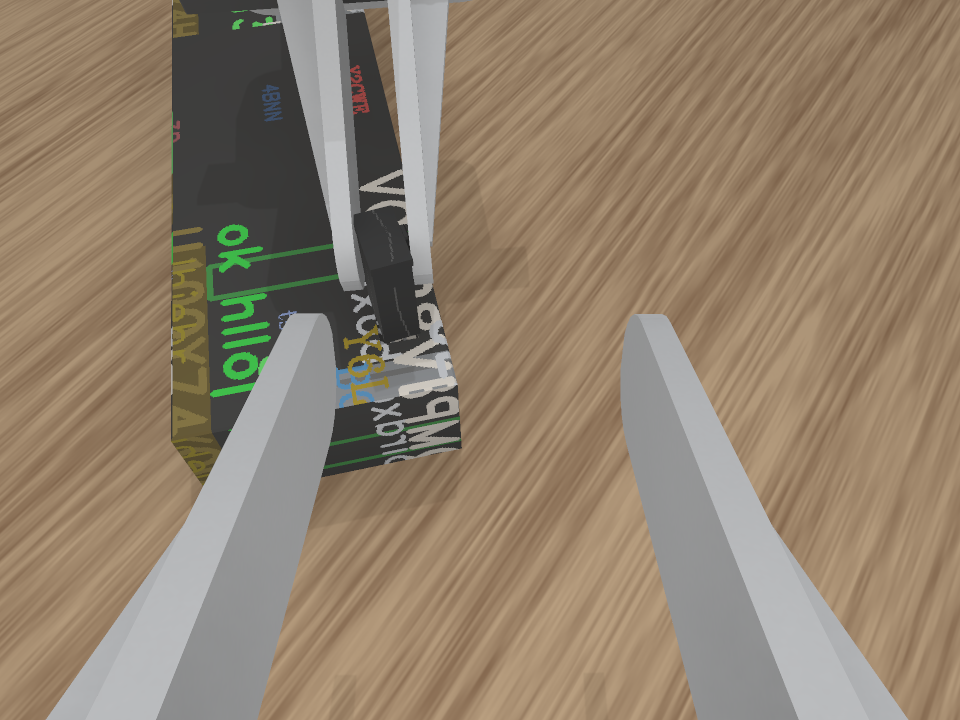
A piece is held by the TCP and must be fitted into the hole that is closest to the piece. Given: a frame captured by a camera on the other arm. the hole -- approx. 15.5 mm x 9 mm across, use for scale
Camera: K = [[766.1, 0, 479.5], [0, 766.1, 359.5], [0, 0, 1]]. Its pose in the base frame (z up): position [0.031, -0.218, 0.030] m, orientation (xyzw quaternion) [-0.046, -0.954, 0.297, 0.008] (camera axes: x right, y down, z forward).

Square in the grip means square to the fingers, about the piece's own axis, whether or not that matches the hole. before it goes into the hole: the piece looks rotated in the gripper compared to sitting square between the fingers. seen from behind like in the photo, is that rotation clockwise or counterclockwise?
counterclockwise

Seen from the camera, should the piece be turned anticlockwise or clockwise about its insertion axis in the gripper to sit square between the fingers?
Clockwise

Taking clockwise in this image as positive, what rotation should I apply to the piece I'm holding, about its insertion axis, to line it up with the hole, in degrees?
+7°

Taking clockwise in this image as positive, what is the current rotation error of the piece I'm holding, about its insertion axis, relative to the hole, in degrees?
-7°

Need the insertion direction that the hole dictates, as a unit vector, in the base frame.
[0.00, 0.00, -1.00]

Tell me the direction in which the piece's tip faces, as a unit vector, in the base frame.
[0.00, 0.00, -1.00]

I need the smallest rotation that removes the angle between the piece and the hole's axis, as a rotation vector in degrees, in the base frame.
[0, 0, 0]

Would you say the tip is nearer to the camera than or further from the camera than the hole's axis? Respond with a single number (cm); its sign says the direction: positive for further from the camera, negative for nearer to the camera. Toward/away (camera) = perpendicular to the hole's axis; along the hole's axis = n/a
0.00
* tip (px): [394, 315]
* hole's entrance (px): [394, 315]
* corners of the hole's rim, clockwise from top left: [370, 294], [407, 287], [418, 337], [380, 344]
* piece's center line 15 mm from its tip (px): [387, 273]
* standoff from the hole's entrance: 0.02 cm
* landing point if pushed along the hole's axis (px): [394, 315]
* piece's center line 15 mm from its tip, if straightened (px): [387, 273]
